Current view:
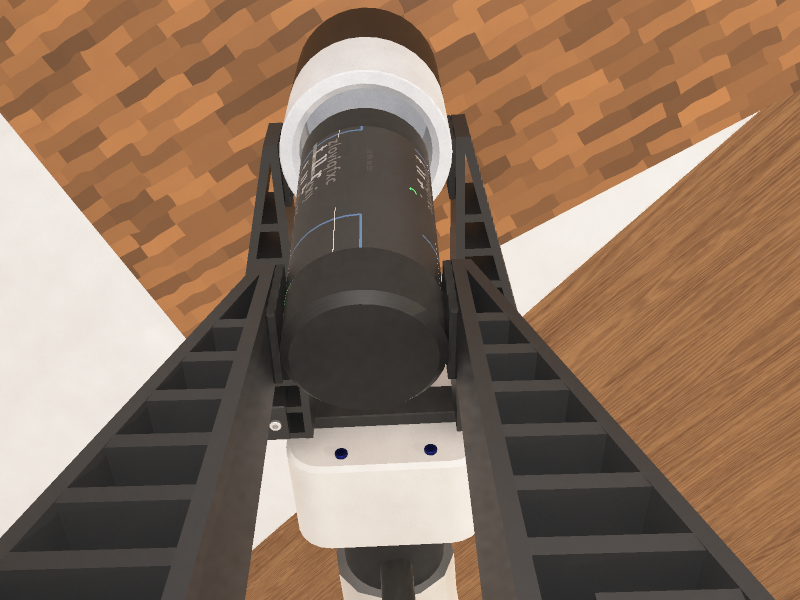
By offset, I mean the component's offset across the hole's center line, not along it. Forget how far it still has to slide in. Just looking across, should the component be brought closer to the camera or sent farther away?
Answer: farther away
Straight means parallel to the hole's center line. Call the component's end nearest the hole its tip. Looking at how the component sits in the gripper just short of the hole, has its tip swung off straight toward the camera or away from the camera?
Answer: Its tip has swung 7° toward the camera.
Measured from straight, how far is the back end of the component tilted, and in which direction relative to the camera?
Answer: 7°, away from the camera
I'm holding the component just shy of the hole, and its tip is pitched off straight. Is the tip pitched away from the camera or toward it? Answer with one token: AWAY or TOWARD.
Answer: TOWARD
